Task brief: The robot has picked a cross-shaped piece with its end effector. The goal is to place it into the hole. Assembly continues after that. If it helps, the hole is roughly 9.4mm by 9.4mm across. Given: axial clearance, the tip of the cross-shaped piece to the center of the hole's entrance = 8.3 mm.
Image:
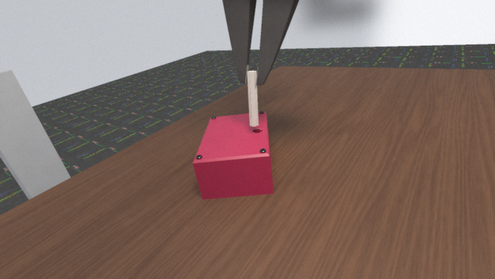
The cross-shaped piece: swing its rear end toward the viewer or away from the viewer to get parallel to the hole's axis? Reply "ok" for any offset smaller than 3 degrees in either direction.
toward

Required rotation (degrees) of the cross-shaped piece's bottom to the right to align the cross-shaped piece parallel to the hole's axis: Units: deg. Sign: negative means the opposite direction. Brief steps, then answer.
Bottom at [254, 125]
50 mm back along its center line: [251, 74]
If it were straight, that would be at [247, 75]
The difference has a component of 4.5 px to the right
At about 1.08 px/mm, that's 4.5 / 1.08 = 4.2 mm
Its rear end leans asin(4.2 / 50) = 5° that way, so its bottom points to the left
Final answer: 5
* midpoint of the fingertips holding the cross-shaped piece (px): [251, 83]
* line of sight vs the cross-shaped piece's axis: 71 degrees
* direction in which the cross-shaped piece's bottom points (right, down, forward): [0.05, 0.93, 0.37]
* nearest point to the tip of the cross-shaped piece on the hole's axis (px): [256, 123]
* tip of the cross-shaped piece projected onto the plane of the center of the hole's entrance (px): [255, 132]
